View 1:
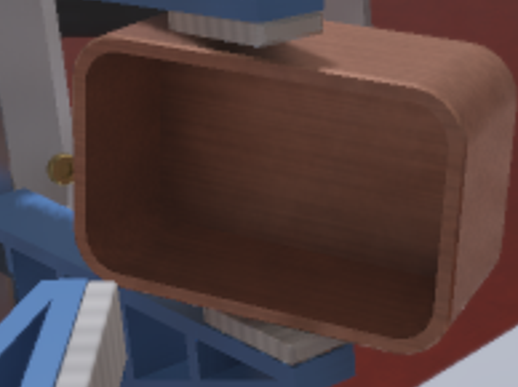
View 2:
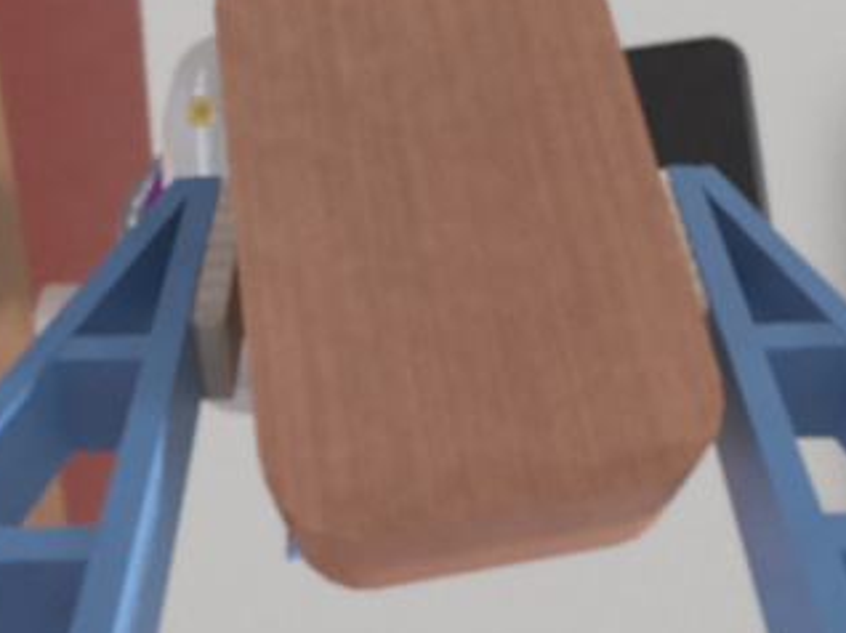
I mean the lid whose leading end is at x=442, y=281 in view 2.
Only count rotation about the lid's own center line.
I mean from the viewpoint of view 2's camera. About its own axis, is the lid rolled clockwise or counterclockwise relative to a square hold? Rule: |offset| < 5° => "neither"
counterclockwise
